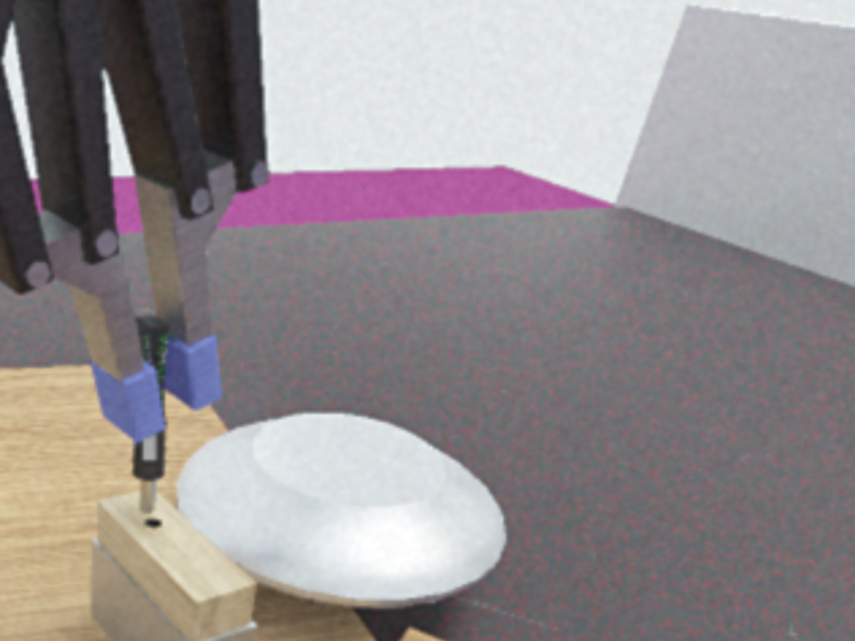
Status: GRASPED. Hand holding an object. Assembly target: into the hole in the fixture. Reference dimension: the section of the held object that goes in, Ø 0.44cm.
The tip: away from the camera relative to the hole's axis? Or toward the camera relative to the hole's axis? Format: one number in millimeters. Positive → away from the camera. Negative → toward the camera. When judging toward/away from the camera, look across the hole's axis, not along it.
2.6
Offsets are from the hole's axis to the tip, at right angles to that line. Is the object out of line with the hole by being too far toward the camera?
No
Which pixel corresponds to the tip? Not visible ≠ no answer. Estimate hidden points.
(147, 509)
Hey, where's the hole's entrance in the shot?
(153, 523)
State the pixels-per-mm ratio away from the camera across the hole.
2.1
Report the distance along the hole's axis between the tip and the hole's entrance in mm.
2.3 mm
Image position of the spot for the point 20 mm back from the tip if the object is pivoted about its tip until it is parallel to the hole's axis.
(151, 439)
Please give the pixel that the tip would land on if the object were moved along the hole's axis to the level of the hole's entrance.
(147, 517)
